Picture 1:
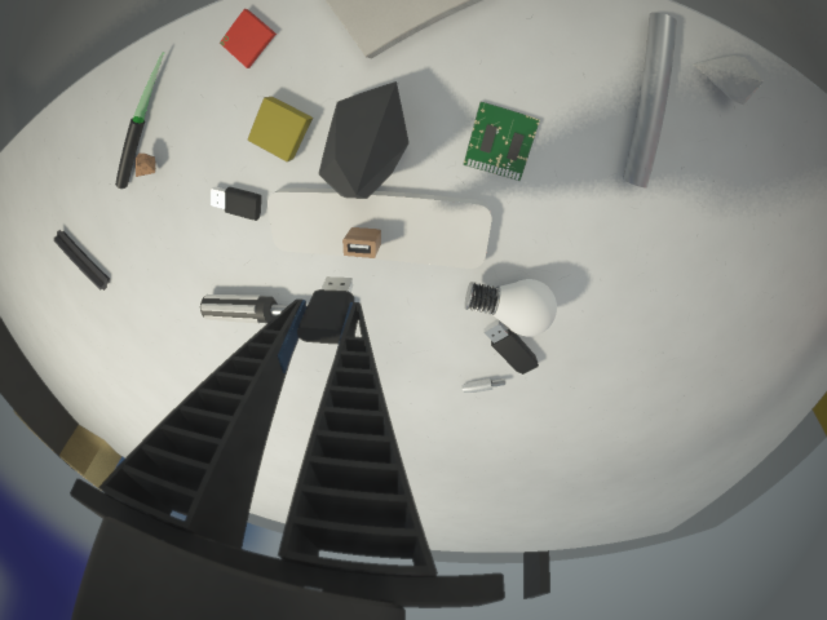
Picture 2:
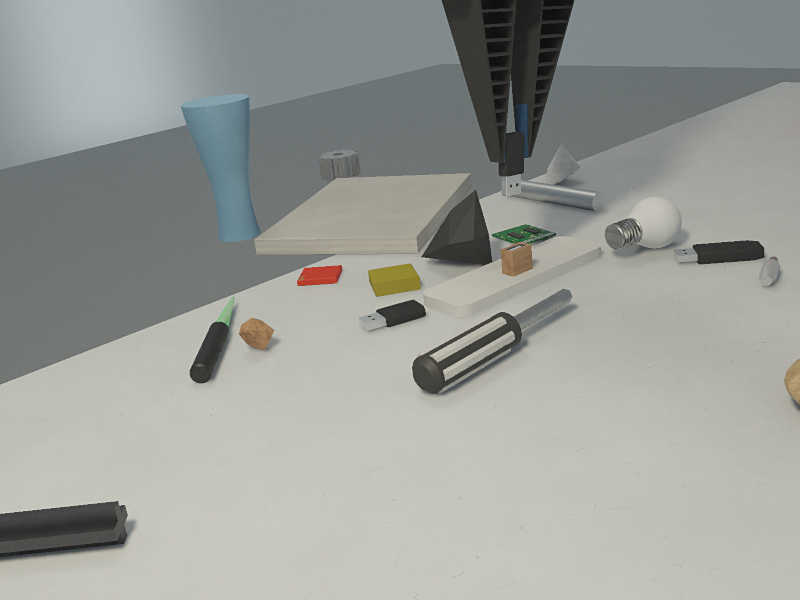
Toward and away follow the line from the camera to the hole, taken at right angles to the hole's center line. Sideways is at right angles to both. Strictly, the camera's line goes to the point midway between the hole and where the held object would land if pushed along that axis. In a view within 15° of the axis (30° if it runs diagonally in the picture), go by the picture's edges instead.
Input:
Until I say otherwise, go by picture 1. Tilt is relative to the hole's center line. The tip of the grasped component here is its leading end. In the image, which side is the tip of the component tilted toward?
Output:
Left
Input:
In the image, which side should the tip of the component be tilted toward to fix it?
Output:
Right
